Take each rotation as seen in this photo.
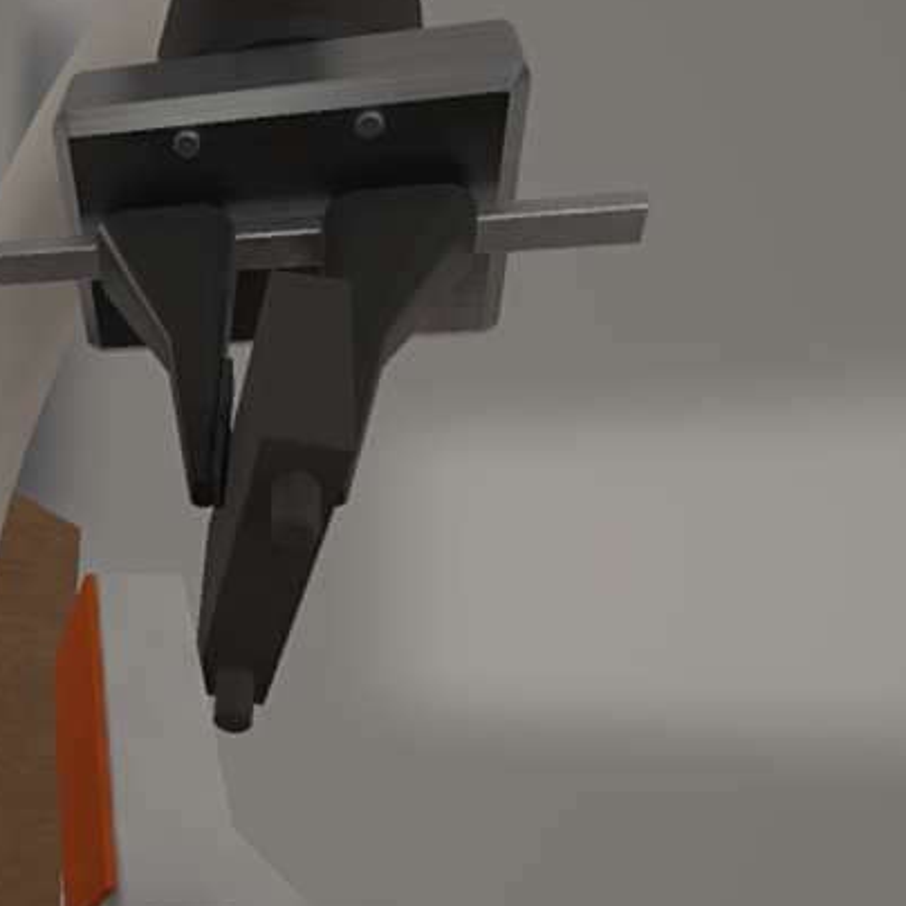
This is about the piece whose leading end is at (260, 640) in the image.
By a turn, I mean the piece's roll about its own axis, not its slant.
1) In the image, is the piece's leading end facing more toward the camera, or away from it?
toward
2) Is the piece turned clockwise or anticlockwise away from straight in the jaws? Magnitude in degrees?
clockwise, 13 deg
